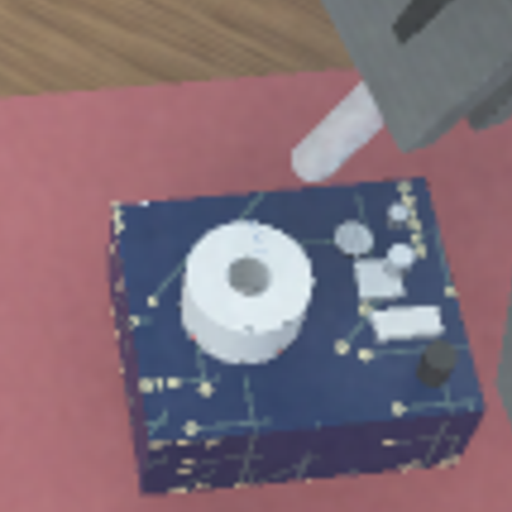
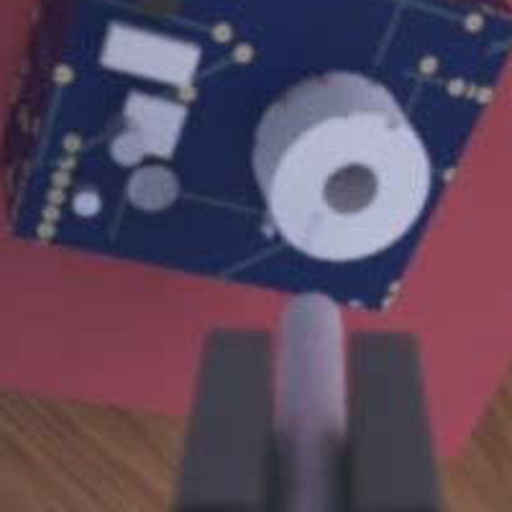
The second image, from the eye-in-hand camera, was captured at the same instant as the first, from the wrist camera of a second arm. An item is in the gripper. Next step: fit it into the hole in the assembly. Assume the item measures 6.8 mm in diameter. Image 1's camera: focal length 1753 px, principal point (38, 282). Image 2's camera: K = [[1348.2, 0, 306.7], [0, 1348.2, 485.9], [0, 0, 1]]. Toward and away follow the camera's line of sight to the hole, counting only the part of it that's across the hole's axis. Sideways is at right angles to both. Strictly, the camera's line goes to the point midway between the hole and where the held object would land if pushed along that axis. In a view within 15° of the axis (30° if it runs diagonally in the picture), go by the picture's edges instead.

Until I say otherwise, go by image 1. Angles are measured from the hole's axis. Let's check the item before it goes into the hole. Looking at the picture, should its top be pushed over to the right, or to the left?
Left
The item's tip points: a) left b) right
a
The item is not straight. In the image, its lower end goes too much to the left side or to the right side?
left
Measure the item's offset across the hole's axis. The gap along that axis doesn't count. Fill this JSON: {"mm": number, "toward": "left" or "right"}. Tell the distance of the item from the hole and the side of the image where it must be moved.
{"mm": 5.0, "toward": "left"}
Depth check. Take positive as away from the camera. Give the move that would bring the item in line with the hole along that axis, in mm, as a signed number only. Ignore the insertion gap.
-9.7
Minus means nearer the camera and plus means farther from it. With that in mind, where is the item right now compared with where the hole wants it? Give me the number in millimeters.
+9.7 mm
